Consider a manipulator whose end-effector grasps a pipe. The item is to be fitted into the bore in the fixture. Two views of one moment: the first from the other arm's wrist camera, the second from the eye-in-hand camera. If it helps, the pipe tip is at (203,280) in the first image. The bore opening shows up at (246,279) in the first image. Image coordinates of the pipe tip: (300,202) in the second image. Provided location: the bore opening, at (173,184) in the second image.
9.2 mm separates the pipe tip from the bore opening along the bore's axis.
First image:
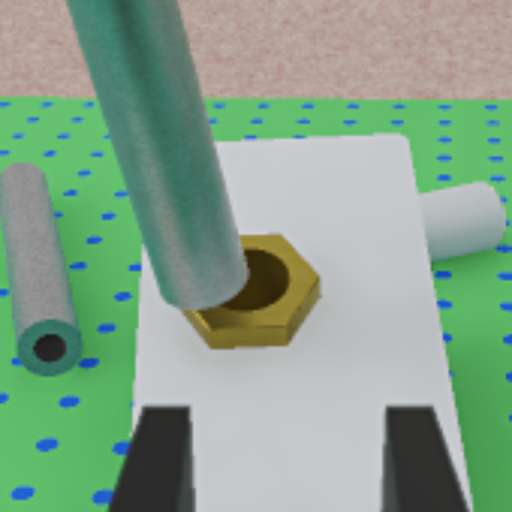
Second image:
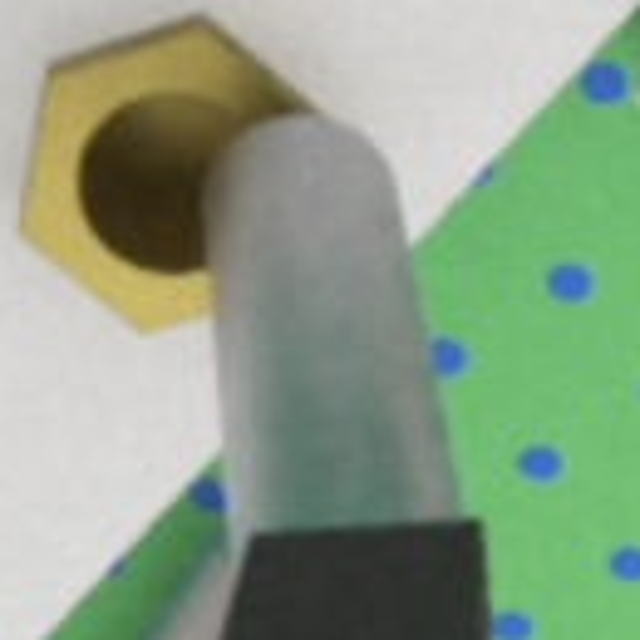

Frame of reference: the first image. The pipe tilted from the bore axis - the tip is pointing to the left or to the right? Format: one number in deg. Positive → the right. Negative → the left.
8

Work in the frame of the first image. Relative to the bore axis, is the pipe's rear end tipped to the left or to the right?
left

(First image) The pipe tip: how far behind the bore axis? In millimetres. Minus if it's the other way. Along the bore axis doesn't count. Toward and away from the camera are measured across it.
-8.1

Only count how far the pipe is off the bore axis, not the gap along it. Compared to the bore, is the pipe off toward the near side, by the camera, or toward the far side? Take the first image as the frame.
Toward the near side, 8.1 mm.

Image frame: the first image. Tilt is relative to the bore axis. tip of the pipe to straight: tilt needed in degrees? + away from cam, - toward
+9°

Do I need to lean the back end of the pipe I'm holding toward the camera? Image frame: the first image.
Yes.

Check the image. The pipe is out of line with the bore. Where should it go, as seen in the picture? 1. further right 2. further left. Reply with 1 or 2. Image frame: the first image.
1

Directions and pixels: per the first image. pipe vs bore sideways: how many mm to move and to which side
8.9 mm, right

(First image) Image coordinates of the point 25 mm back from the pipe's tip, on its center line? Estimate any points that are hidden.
(174,179)

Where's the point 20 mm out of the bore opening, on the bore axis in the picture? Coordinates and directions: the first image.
(241,210)

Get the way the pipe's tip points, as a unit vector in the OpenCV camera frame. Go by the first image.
[0.18, 0.77, 0.61]

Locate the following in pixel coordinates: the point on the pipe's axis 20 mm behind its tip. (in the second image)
(316,311)

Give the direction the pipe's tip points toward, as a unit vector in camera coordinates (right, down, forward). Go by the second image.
[-0.13, -0.53, 0.83]

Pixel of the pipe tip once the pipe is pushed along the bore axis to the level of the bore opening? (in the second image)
(295,175)

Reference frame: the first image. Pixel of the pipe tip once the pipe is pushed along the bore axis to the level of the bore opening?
(207,310)
